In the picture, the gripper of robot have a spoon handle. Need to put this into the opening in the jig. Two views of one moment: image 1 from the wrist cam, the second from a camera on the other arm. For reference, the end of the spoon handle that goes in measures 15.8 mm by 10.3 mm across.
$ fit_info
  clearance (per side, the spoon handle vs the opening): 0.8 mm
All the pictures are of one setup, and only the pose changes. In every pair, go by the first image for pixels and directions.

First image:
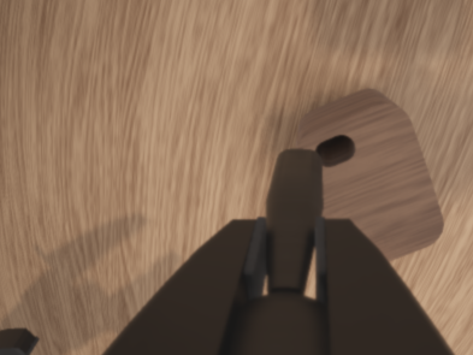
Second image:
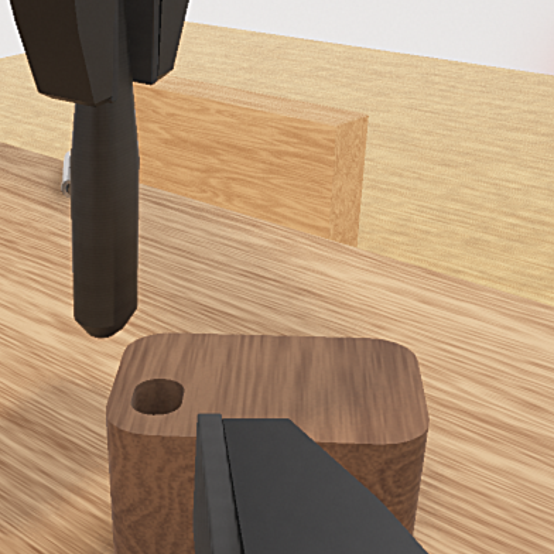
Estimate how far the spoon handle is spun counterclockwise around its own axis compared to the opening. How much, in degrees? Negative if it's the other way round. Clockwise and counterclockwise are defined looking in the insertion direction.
-25

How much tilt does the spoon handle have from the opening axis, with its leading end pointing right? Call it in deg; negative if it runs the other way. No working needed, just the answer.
1

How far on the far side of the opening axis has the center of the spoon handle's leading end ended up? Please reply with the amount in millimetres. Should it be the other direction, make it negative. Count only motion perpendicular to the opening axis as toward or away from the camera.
-4.7
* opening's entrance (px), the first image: [335, 151]
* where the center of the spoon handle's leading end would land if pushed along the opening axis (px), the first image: [301, 142]
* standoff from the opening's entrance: 22.3 mm

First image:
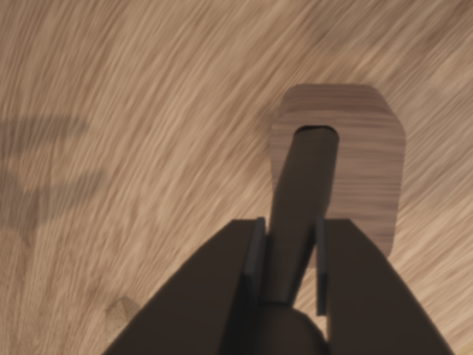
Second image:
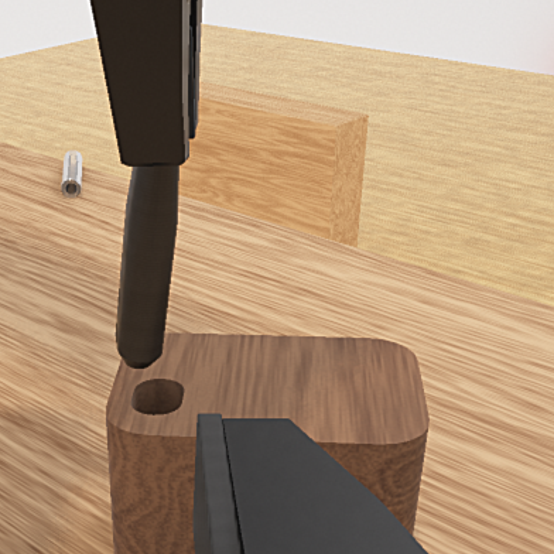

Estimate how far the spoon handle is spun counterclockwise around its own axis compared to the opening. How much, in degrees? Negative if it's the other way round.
13

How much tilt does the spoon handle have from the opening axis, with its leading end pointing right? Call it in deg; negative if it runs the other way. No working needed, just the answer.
7

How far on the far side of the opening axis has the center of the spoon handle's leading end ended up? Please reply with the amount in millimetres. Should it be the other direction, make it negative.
-4.4
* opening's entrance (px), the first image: [316, 140]
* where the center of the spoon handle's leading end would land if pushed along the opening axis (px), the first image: [316, 128]
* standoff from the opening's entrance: 9.9 mm

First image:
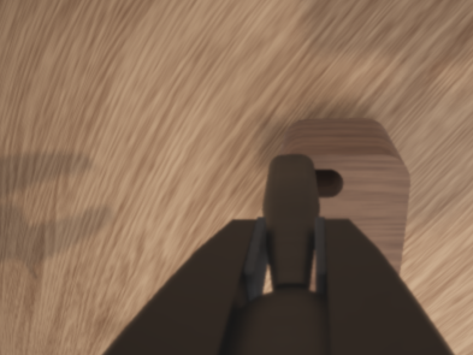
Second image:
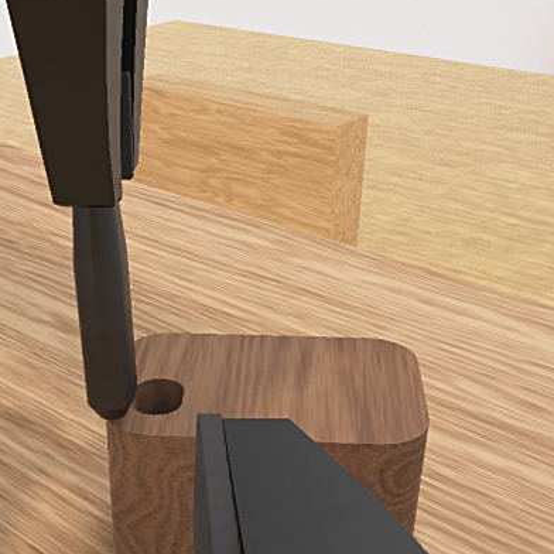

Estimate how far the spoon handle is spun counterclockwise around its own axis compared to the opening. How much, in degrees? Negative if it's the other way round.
-2

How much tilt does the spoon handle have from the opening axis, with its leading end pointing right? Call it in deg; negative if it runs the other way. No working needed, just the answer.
-3

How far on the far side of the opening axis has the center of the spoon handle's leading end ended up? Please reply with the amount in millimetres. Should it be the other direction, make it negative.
-7.7
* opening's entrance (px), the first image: [319, 183]
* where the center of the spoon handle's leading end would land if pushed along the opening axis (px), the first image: [291, 162]
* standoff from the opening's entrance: 1.5 mm

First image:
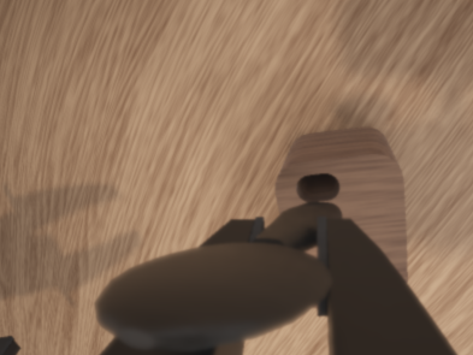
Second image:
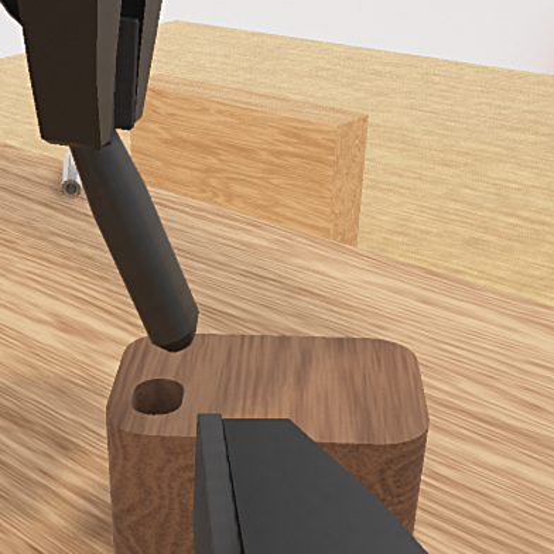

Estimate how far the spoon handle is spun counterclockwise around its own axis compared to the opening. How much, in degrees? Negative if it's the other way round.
-9

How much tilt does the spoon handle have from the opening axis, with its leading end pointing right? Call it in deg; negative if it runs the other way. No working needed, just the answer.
8

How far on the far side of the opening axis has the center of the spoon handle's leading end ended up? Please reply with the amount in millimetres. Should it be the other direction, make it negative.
5.1
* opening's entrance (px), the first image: [317, 188]
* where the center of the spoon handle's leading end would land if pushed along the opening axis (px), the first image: [323, 200]
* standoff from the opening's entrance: 13.7 mm

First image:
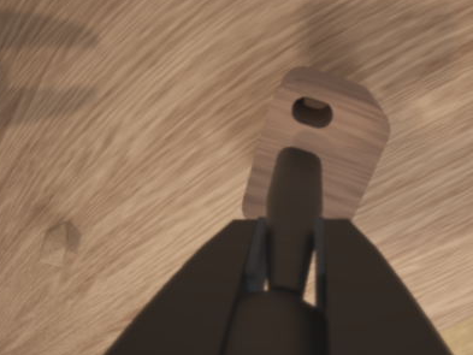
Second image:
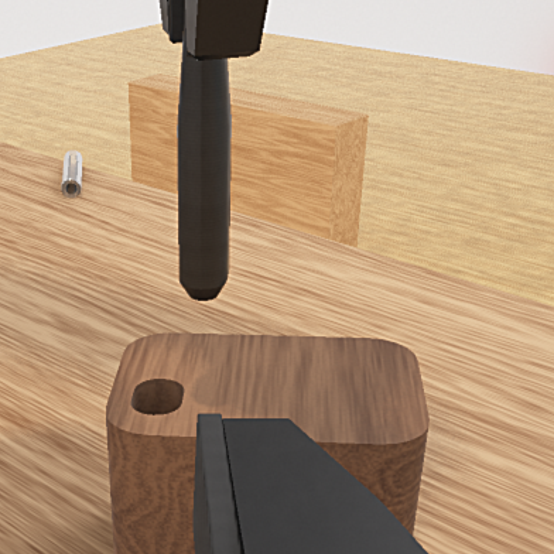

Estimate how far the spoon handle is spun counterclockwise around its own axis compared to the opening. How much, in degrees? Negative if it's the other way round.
0

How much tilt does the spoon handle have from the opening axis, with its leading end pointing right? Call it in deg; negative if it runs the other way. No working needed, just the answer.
0

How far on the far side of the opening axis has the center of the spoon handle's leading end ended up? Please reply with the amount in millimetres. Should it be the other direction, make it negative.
10.3
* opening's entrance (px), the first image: [312, 112]
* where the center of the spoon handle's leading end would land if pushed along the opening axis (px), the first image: [301, 135]
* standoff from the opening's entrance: 26.6 mm

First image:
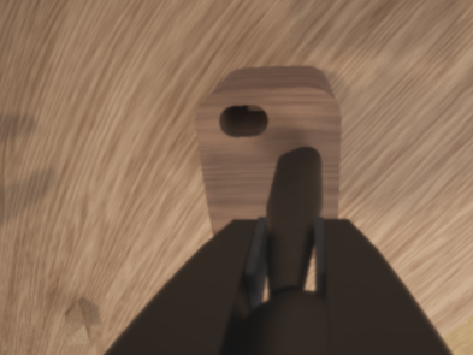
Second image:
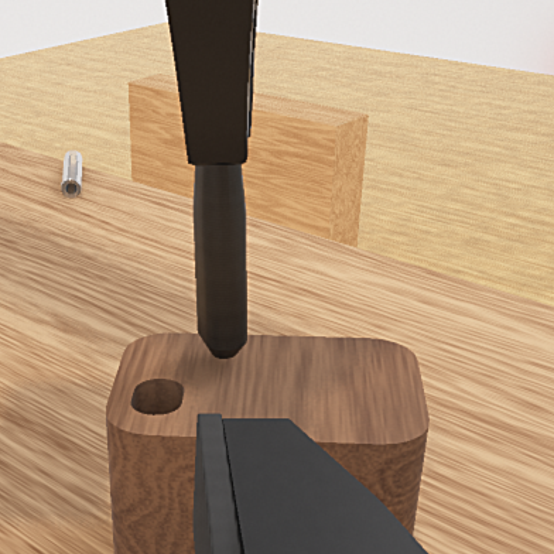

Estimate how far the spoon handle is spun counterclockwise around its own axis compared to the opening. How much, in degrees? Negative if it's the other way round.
22

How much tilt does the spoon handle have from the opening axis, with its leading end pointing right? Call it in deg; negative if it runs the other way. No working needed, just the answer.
3

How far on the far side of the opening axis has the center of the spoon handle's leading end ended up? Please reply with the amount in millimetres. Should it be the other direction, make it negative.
9.5
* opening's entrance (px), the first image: [243, 121]
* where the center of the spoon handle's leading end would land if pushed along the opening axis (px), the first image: [299, 155]
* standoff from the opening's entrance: 3.0 mm
